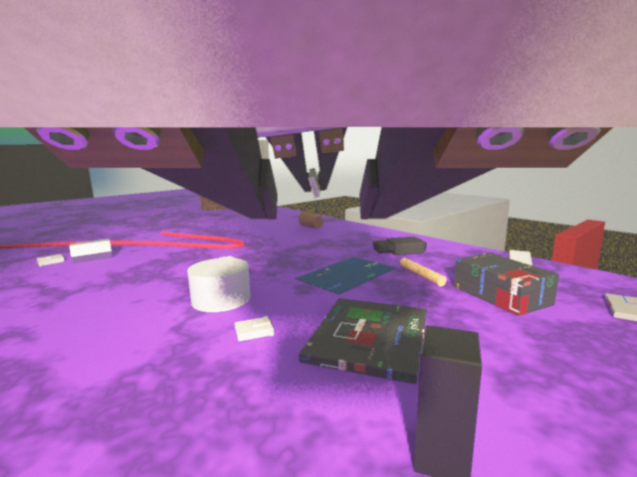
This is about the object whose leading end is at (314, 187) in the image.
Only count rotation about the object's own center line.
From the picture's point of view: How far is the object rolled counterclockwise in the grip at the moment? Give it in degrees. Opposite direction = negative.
9
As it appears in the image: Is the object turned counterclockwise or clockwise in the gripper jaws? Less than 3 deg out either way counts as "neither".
counterclockwise
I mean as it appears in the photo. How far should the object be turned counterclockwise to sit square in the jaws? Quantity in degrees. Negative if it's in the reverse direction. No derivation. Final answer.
-9
